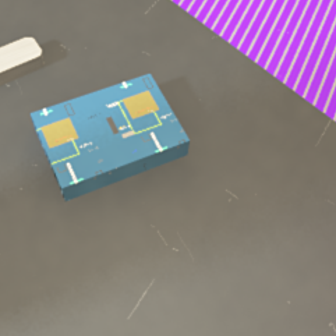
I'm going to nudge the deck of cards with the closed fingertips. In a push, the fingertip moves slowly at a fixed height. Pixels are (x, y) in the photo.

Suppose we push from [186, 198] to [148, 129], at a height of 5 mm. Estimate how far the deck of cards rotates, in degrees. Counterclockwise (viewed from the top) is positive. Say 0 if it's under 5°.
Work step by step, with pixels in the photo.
In the photo, it goes mostly up.
The center of mass is at [109, 134].
The push's line passes right of the center of mass.
Pushing up, right of the center of mass, turns it counterclockwise.
Answer: 27
